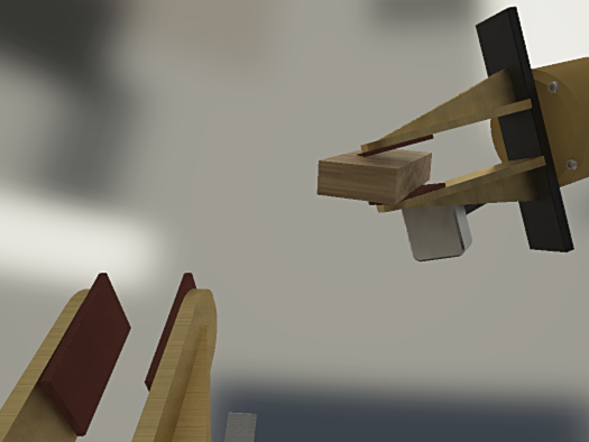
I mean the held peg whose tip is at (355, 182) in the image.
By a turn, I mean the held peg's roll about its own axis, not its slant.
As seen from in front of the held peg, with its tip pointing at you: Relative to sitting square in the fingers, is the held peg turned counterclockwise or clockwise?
Clockwise
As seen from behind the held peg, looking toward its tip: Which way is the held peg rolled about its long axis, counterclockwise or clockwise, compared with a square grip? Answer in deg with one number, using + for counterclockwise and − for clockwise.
19
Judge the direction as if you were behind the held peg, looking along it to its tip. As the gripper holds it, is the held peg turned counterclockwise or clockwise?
Counterclockwise
